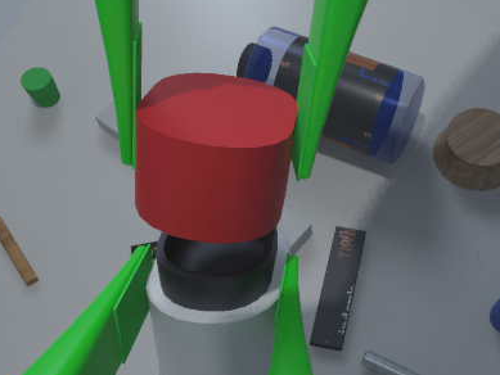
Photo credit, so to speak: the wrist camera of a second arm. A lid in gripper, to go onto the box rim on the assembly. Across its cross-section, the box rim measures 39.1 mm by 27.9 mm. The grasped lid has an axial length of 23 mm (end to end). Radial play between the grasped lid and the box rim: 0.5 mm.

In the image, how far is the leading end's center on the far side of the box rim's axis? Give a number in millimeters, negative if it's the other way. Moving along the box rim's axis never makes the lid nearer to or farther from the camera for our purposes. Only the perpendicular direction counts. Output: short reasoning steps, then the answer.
Leading end at x=215, y=195, box rim at x=219, y=230
Gap along the axis ≈ 10.4 mm
Pushed straight on, it lands at x=218, y=229
Its miss has a component of 0.6 px further from the camera
Scale that way ≈ 2.26 px/mm
Offset = 0.6 / 2.26 = 0.3 mm
Answer: 0.3
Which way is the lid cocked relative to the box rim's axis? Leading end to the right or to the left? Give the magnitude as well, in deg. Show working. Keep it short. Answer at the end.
Leading end at x=215, y=195
20 mm back along its center line: x=221, y=118
If it were straight, that would be at x=209, y=120
The difference has a component of 11.8 px to the right
At about 4.48 px/mm, that's 11.8 / 4.48 = 2.6 mm
Its rear end leans asin(2.6 / 20) = 7° that way, so its leading end points to the left
Answer: left, 7 degrees
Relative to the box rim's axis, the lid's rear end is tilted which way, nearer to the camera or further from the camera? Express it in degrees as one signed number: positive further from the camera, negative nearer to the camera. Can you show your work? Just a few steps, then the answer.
Leading end at x=215, y=195
20 mm back along its center line: x=221, y=118
If it were straight, that would be at x=209, y=120
The difference has a component of 2.5 px further from the camera
At about 1.95 px/mm, that's 2.5 / 1.95 = 1.3 mm
Its rear end leans asin(1.3 / 20) = 4° that way, so its leading end points nearer to the camera
Answer: 4
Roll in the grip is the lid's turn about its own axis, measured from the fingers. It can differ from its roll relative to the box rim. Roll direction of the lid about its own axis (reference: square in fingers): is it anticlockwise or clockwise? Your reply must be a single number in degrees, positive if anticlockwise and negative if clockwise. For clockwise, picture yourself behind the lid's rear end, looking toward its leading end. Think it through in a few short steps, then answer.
Across its leading end, its midline runs from x=146, y=183 to x=283, y=206
Square in the fingers, that would run from x=143, y=190 to x=283, y=199
So it's rolled about 12° clockwise
Answer: -12
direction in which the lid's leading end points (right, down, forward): [-0.18, 0.83, 0.52]
